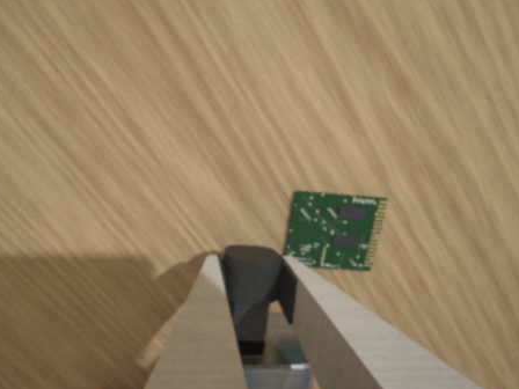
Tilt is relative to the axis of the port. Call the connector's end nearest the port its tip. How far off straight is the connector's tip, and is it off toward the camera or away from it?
4°, toward the camera
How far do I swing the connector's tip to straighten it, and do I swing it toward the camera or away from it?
4°, away from the camera
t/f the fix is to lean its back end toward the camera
true
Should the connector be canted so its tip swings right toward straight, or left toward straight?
Right
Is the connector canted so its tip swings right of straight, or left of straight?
Left
